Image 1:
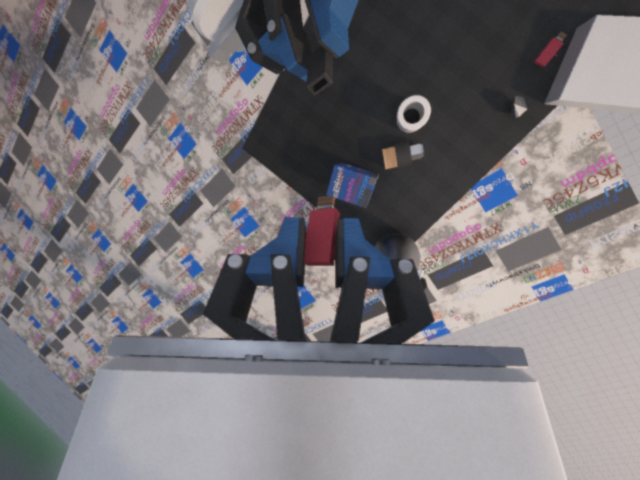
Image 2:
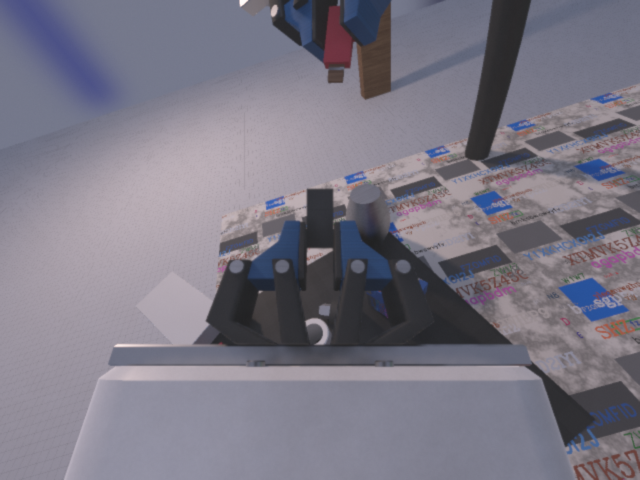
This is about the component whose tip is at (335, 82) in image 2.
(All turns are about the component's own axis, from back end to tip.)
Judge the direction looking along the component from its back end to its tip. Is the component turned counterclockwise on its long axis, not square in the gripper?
yes
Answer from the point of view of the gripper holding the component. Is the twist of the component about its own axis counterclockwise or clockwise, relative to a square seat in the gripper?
counterclockwise
